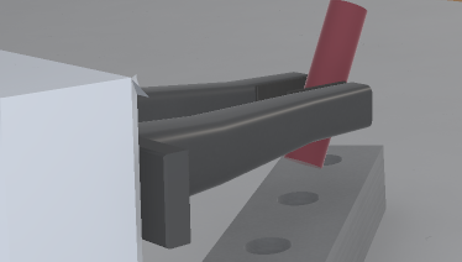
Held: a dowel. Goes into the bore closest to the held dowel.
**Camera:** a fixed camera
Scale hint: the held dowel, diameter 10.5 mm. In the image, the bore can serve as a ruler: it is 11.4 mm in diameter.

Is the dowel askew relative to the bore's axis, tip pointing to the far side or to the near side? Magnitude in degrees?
Near side, 21°
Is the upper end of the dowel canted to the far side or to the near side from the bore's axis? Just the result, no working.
Far side
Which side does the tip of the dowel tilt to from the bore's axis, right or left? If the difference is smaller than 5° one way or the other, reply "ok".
Left
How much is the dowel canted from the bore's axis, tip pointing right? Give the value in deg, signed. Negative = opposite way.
-20
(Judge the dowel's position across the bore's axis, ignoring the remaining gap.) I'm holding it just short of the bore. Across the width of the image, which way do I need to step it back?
To the left.
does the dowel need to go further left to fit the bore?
yes
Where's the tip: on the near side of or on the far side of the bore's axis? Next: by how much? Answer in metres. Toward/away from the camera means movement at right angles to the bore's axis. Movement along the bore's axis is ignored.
Far side, 0.0019 m
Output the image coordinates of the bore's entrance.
(298, 198)
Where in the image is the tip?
(302, 163)
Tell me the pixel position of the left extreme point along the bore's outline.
(276, 199)
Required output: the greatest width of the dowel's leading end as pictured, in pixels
40 px
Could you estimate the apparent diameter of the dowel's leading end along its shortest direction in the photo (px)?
3 px
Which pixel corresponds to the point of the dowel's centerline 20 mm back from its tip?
(324, 90)
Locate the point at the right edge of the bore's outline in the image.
(319, 197)
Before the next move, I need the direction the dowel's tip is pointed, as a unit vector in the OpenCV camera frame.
[-0.28, 0.95, -0.11]
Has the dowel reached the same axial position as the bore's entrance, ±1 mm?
No
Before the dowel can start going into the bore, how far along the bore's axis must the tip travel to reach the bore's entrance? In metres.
0.0090 m
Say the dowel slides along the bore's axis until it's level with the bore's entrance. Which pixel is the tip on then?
(304, 195)
